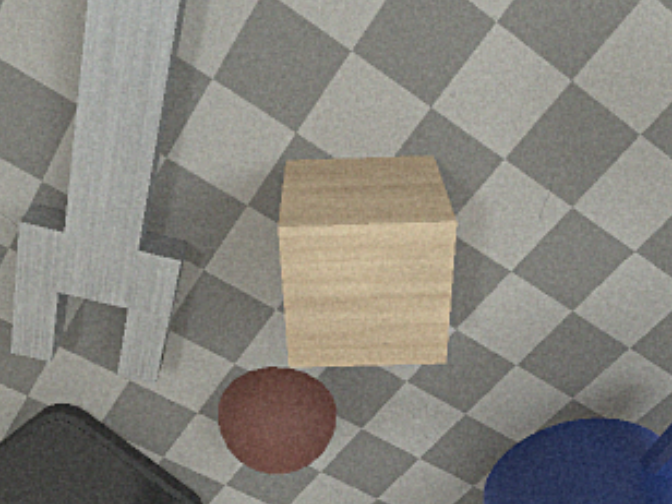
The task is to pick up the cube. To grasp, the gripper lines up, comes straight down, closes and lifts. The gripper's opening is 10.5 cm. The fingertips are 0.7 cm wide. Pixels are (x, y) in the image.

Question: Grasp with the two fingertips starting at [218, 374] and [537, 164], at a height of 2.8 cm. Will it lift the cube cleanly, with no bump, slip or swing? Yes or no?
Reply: Yes
